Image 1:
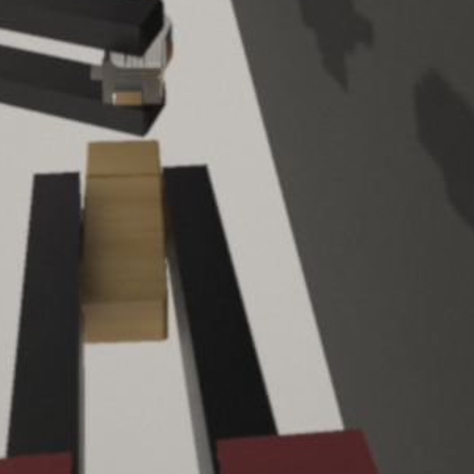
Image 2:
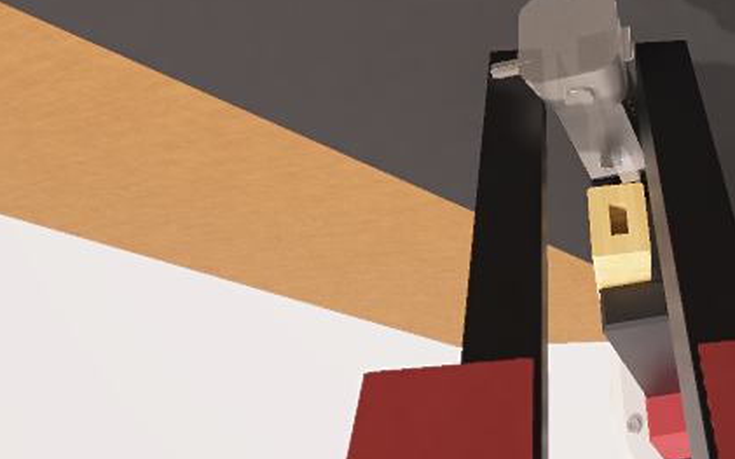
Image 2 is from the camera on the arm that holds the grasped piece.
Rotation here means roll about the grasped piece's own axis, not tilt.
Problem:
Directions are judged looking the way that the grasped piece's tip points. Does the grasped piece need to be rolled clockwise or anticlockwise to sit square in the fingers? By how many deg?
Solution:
0.5° anticlockwise
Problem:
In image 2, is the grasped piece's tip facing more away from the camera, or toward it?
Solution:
Away
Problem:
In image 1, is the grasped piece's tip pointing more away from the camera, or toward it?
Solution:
Toward
